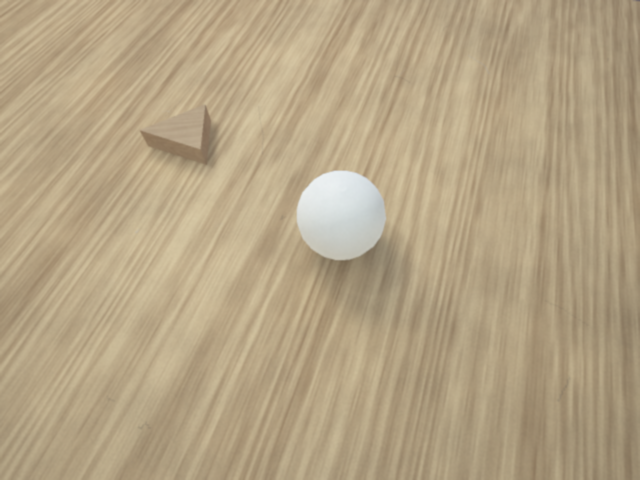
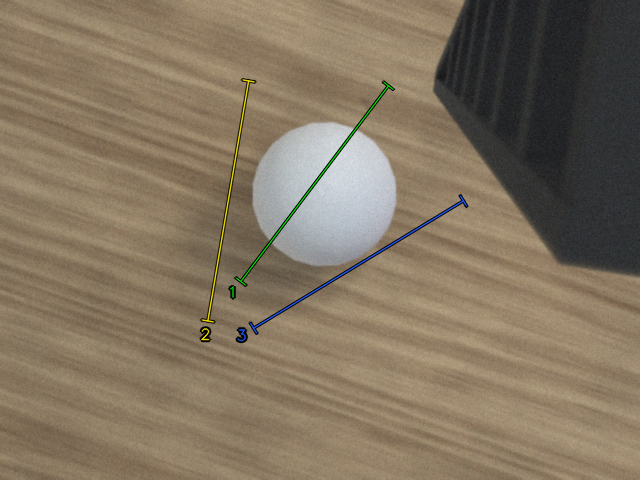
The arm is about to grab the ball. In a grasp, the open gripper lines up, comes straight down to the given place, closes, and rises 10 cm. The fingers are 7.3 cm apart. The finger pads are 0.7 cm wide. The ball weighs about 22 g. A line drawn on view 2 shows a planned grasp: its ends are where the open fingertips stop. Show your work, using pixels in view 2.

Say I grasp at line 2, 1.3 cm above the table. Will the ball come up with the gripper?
Open fingertips: (207, 320) and (248, 80)
Way in: clear.
Between the pads: nothing. They close 0.4 cm to the side of it.
Answer: No.
